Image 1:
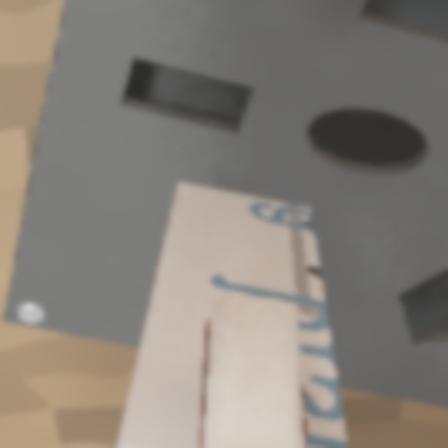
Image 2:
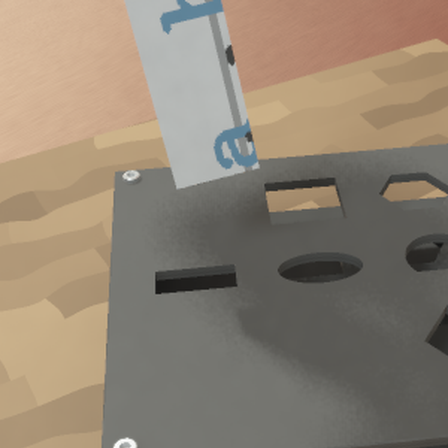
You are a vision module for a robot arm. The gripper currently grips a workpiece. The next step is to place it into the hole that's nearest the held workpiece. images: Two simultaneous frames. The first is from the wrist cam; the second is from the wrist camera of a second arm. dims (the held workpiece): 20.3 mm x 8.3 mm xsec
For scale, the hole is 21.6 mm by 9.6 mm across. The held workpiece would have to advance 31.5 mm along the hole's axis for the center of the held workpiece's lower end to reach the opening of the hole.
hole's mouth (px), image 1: (187, 96)
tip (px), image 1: (239, 220)
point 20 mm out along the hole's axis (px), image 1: (187, 163)
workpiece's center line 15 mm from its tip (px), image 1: (237, 255)
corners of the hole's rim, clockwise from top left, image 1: (133, 56), (255, 88), (238, 134), (120, 105)
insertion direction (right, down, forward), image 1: [-0.01, -0.73, 0.68]
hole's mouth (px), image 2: (195, 279)
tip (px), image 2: (216, 175)
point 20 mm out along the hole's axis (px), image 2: (187, 216)
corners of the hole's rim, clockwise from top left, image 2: (155, 271), (234, 264), (237, 286), (155, 294)
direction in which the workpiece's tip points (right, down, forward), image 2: [0.20, 0.86, 0.46]
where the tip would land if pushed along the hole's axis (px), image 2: (226, 276)
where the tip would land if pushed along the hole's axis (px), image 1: (232, 109)

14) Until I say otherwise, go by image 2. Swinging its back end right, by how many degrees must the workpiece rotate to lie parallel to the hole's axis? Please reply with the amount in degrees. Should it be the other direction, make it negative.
+8

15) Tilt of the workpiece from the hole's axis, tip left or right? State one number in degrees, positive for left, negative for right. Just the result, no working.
-8

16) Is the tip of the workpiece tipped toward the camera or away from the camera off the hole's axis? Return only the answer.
toward

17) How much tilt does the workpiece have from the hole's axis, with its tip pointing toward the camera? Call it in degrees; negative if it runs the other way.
+17

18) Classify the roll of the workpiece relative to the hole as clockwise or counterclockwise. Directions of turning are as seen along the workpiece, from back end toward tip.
counterclockwise

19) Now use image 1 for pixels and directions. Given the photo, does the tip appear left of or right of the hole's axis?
right

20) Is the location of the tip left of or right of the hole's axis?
right
